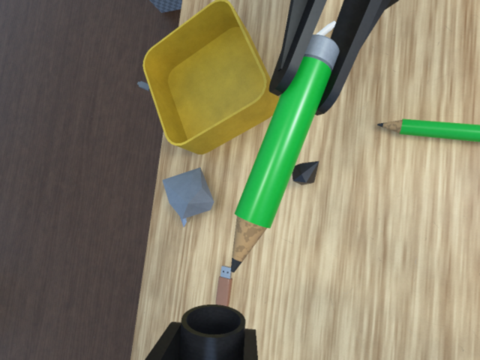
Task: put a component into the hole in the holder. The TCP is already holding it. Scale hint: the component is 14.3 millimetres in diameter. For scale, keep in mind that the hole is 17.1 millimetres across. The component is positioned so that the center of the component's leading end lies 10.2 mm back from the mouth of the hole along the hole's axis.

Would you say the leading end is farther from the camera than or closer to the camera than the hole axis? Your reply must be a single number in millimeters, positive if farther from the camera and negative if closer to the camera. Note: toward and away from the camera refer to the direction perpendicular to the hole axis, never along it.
15
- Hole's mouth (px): x=213, y=319
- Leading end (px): x=232, y=271
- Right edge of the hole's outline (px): x=240, y=320
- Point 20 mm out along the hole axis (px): x=218, y=256
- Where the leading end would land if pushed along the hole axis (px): x=230, y=299
